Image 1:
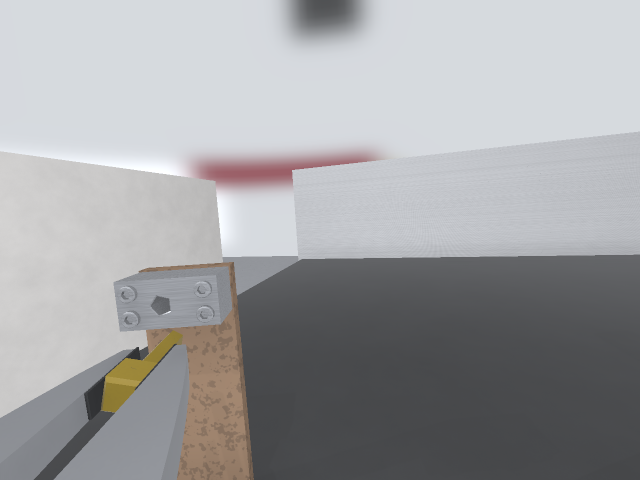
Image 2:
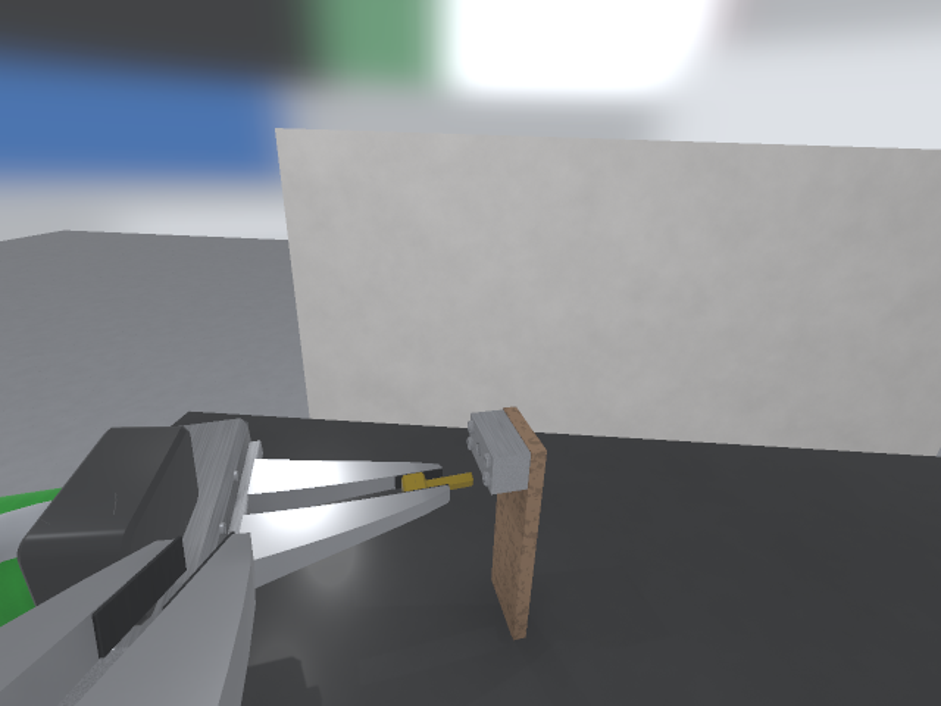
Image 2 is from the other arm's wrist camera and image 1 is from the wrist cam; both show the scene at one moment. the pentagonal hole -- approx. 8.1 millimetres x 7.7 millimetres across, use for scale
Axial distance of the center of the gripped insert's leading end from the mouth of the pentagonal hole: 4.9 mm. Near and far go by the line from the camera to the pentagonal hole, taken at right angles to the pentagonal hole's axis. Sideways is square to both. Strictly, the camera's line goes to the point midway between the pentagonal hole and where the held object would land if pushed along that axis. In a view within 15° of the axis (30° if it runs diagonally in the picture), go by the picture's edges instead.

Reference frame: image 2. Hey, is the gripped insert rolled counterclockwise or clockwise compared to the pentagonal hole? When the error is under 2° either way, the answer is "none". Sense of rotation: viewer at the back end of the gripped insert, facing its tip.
clockwise
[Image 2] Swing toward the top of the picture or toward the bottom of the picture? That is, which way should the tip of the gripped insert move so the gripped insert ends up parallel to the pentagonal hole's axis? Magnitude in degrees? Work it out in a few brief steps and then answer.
Tip at (471, 478)
30 mm back along its center line: (412, 489)
If it were straight, that would be at (412, 486)
The difference has a component of 2.3 px toward the bottom of the picture
At about 2.14 px/mm, that's 2.3 / 2.14 = 1.1 mm
Its back end leans asin(1.1 / 30) = 2° that way, so its tip points toward the top of the picture
Answer: 2° down
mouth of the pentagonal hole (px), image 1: (160, 305)
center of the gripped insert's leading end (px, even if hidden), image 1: (175, 338)
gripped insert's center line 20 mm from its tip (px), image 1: (148, 367)
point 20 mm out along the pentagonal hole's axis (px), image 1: (129, 326)
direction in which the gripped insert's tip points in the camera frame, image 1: [-0.07, -0.11, 0.99]
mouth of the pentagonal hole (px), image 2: (478, 449)
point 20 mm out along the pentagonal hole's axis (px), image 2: (439, 454)
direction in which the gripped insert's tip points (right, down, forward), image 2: [0.96, -0.10, 0.26]
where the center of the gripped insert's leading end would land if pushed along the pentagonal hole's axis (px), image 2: (481, 476)
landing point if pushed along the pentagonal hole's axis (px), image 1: (180, 333)
